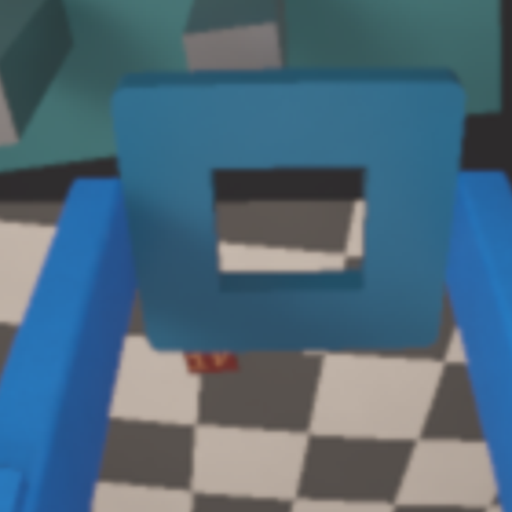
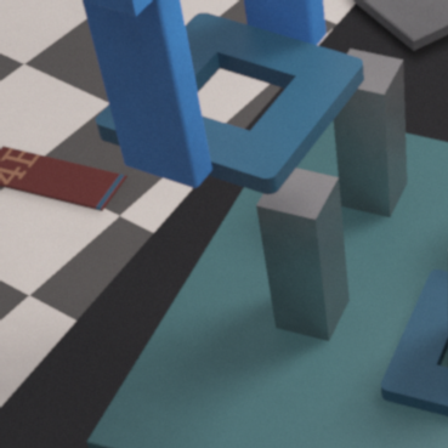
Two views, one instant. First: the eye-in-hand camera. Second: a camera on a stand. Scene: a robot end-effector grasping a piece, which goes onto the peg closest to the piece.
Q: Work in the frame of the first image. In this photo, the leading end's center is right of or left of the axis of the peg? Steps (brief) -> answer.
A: Leading end at (290, 212), peg at (235, 71)
Gap along the axis ≈ 37.4 mm
Pushed straight on, it lands at (288, 112)
Its miss has a component of 54.2 px right
Scale that way ≈ 4.88 px/mm
Offset = 54.2 / 4.88 = 11.1 mm
So: Right

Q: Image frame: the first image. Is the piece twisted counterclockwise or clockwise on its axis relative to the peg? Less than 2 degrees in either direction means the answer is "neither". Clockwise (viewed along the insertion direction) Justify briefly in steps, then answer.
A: Across its leading end, its midline runs from (134, 215) to (445, 209)
Matched to the peg, that would run from (137, 229) to (446, 194)
So it's rolled about 6° clockwise
So: Clockwise

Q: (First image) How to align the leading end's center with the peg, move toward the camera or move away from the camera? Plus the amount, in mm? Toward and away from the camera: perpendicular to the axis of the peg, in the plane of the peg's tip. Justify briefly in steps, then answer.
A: The first image: leading end at (290, 212), peg at (235, 71)
The second image: leading end at (235, 107), peg at (297, 191)
Let g be the gap along the axis, d the offset away from the first image's camera, and s the offset to the right in the first image
s ≈ 11.1 mm
In the first image it looks 22.4 mm out along the axis: 0.41 g + 0.91 d - 0.07 s = 22.4
In the second image it looks 24.6 mm out along the axis: 0.72 g + 0.42 d - 0.55 s = 24.6
Solving: g = 37.7 mm, d = 8.5 mm
So: Toward, 8.5 mm
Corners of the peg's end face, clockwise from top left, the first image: (182, 35), (275, 23), (287, 106), (199, 117)
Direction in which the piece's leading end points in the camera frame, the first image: [-0.02, -0.56, 0.83]
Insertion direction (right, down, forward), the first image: [-0.02, -0.56, 0.83]
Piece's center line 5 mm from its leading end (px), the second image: (233, 92)
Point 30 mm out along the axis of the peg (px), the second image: (288, 114)
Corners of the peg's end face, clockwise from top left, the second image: (280, 164), (338, 177), (315, 219), (256, 205)
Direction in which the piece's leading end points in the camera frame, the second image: [-0.04, 0.66, 0.75]
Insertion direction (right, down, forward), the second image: [-0.04, 0.66, 0.75]
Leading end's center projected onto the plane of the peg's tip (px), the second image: (251, 204)
